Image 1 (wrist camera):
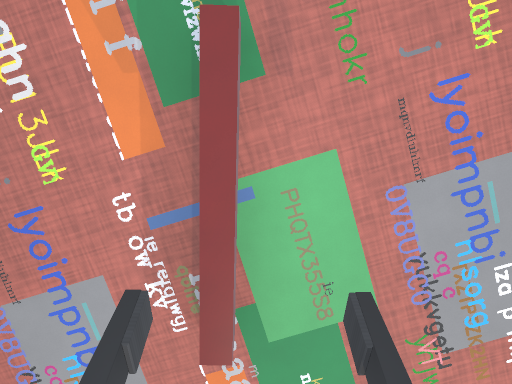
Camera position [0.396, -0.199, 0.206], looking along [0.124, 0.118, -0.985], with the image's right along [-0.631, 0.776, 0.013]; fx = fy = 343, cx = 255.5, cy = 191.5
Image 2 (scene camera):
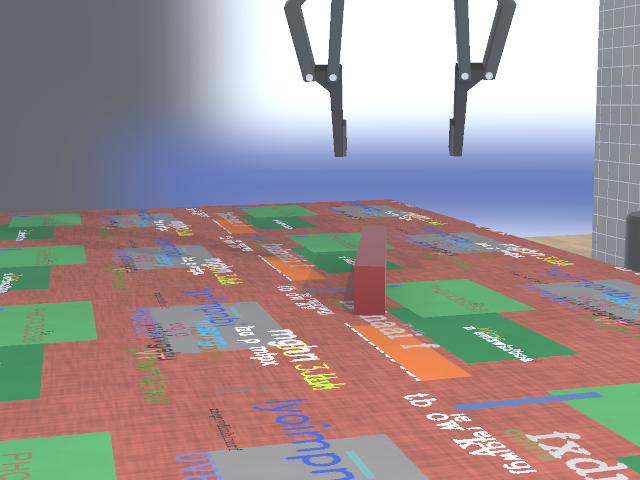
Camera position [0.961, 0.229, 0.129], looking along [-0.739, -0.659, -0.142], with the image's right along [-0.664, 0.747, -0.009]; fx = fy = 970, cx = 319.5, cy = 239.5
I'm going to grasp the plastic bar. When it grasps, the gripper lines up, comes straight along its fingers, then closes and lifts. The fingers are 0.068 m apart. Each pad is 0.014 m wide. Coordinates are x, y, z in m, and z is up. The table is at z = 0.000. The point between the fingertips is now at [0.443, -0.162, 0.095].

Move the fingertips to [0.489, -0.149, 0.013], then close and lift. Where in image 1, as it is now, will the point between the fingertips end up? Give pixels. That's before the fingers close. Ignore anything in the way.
[219, 306]

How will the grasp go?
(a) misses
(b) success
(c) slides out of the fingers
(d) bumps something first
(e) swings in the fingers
b
